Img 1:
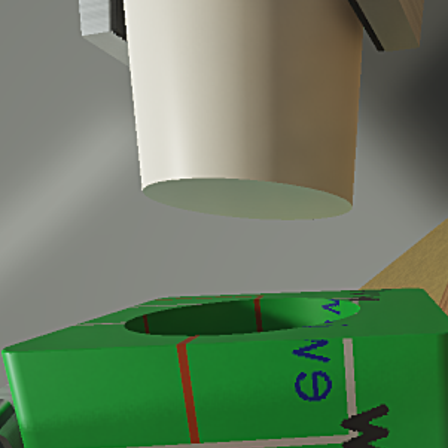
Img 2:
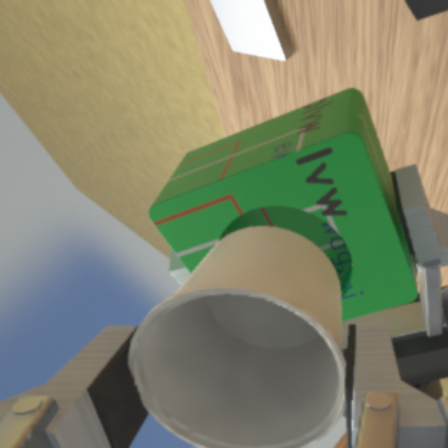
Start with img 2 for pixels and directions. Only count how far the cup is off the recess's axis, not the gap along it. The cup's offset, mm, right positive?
-2.7 mm

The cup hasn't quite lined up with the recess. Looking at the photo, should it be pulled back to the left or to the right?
It should be pulled back to the right.

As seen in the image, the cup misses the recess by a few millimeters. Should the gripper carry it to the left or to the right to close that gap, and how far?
To the right, 2.7 mm

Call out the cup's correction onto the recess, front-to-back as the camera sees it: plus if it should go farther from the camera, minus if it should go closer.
+6.5 mm

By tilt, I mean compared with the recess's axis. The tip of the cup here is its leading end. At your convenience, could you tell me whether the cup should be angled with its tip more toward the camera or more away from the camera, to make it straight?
Toward

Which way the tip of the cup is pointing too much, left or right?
It points too much to the right.

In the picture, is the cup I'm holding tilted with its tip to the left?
No

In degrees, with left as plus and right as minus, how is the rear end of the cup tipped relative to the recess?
+2.4°
